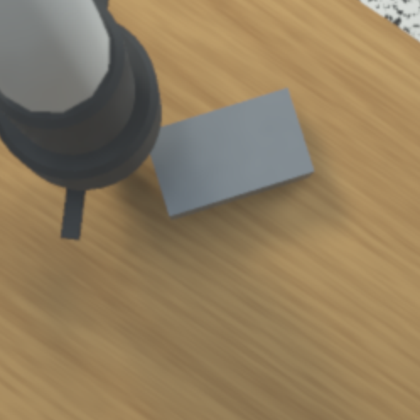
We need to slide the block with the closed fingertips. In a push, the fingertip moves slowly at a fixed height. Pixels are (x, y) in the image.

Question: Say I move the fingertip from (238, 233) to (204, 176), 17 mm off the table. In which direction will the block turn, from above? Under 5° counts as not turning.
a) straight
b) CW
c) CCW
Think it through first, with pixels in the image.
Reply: In the image, it goes mostly up.
The center of mass is at (228, 155).
The push's line passes left of the center of mass.
Pushing up, left of the center of mass, turns it clockwise.
Answer: b
